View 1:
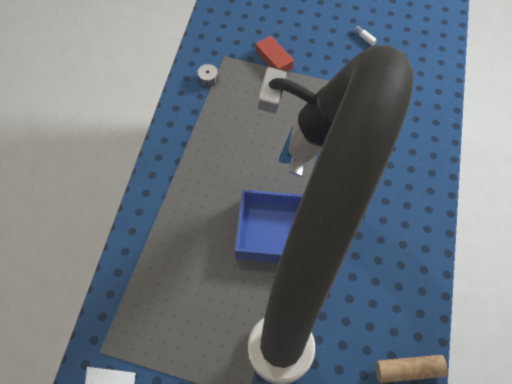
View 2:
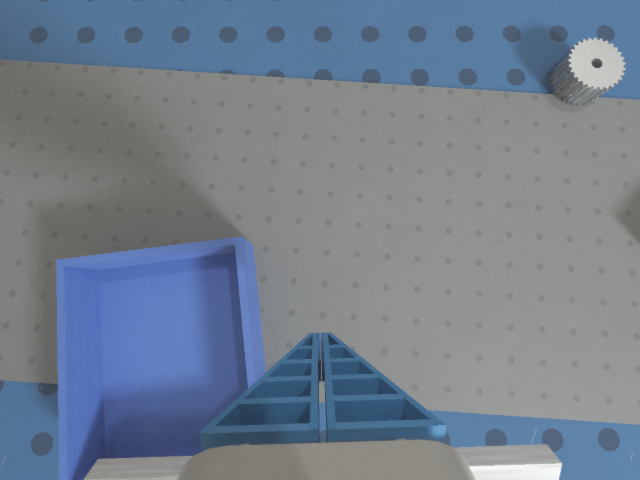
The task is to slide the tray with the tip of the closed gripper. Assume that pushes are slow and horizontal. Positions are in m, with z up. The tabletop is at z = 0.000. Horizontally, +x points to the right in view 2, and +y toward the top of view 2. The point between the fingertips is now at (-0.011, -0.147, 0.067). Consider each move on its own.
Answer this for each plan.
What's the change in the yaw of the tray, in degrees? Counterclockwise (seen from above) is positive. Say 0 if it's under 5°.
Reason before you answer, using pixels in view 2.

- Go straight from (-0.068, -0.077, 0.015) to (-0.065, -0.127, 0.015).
Center of mass: (173, 352)
Path: (224, 207) to (226, 291)
Looking along the push, its line passes 0.032 m left of the center of mass.
Pushing on the left turns it clockwise.
Answer: -16

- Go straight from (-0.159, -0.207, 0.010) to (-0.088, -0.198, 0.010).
Center of mass: (173, 352)
Path: (53, 437) to (181, 419)
Looking along the push, its line passes 0.037 m right of the center of mass.
Pushing on the right turns it counterclockwise.
Answer: 35
